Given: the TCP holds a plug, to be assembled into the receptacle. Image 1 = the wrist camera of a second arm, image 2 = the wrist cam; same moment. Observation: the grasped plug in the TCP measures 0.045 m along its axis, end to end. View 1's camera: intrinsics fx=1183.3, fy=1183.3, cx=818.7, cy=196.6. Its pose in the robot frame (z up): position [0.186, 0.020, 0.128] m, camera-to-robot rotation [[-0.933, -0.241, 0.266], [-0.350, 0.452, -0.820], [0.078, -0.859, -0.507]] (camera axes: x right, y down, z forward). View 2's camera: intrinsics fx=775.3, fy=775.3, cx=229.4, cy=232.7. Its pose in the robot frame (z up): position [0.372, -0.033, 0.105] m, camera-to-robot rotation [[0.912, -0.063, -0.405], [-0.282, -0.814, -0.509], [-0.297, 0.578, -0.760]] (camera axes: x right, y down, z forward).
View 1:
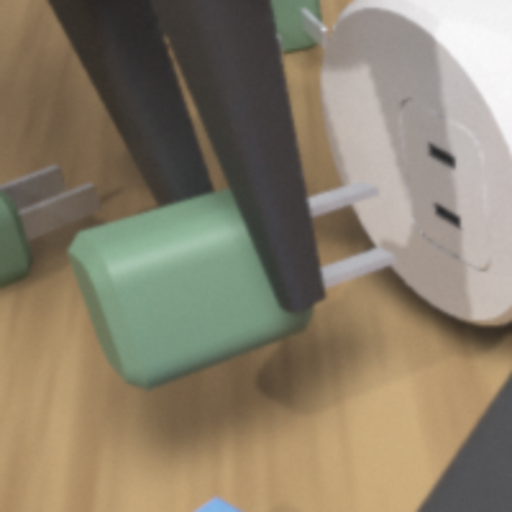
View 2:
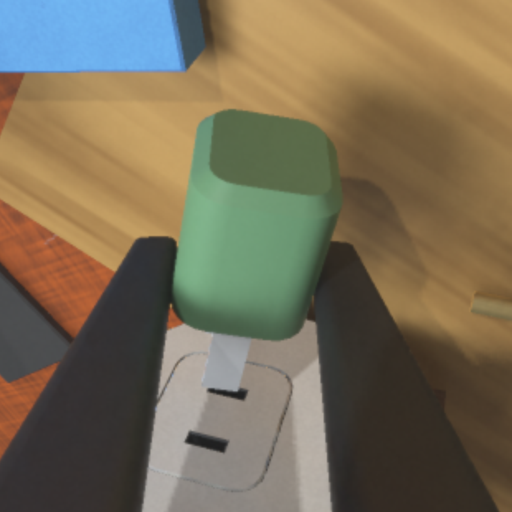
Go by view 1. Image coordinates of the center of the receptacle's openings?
(444, 186)
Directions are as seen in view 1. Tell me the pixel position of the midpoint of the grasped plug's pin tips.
(381, 221)
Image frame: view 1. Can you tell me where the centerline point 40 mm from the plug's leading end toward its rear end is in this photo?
(135, 303)
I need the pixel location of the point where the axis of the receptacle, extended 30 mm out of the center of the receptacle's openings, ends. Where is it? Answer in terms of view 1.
(293, 250)
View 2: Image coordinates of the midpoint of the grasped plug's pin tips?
(221, 359)
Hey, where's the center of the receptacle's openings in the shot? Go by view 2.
(217, 415)
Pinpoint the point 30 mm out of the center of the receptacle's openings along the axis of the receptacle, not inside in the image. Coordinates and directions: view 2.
(216, 297)
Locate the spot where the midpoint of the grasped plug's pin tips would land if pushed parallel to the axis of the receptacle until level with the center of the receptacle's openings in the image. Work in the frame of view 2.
(221, 408)
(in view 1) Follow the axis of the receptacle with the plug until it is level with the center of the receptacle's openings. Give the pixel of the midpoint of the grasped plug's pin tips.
(444, 193)
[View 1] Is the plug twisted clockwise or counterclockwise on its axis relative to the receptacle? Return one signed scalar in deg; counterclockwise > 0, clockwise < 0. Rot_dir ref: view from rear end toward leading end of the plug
+16
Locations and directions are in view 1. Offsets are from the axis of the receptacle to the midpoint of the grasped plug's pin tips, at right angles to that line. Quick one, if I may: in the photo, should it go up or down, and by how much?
Up, 1.3 mm
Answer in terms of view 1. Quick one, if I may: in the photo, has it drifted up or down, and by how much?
Down, 1.3 mm
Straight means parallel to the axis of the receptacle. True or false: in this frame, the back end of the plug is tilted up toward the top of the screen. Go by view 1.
True
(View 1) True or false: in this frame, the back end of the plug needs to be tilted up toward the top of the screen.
False
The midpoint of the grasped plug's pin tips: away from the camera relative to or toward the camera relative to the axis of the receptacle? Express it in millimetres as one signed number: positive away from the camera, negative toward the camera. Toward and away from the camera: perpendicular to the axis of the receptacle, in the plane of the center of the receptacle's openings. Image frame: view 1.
+1.2
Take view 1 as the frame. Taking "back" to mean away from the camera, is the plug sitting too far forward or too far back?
too far back
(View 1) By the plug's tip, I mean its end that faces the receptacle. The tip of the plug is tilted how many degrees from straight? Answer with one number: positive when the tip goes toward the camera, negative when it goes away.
+8°
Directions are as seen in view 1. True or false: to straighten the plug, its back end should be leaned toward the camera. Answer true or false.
true
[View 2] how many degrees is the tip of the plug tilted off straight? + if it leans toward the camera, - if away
-2°
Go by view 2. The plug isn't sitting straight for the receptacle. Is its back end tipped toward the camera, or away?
Toward
